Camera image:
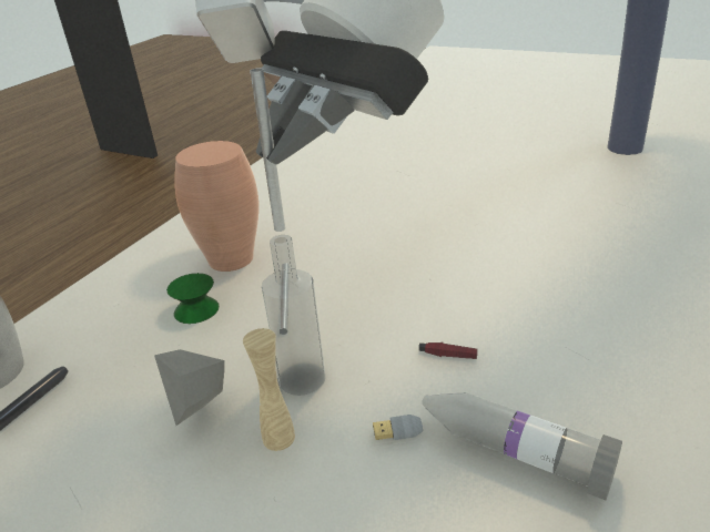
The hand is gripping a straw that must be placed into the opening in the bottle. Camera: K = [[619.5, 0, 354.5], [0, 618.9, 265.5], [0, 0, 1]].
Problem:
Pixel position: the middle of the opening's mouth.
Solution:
(280, 240)
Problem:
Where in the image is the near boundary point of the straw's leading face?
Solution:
(280, 231)
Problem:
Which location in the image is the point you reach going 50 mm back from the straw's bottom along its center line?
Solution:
(269, 156)
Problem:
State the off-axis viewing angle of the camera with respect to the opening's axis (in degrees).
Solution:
60.4°
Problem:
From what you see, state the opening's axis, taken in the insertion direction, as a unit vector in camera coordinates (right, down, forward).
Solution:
[0.07, 0.84, 0.54]
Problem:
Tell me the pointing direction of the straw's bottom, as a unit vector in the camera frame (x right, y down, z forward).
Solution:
[0.06, 0.84, 0.54]
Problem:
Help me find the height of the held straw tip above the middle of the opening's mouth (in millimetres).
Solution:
9.1 mm
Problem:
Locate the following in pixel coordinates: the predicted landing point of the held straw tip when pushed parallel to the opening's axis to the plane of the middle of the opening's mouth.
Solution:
(281, 240)
